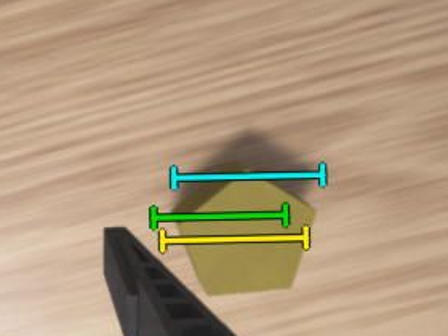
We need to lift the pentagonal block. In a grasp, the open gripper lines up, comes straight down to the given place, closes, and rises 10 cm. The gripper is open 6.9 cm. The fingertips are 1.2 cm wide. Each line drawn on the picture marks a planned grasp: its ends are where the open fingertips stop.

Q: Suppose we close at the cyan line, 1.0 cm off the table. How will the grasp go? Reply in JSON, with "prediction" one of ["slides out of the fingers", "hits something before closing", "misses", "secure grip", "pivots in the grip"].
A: {"prediction": "slides out of the fingers"}
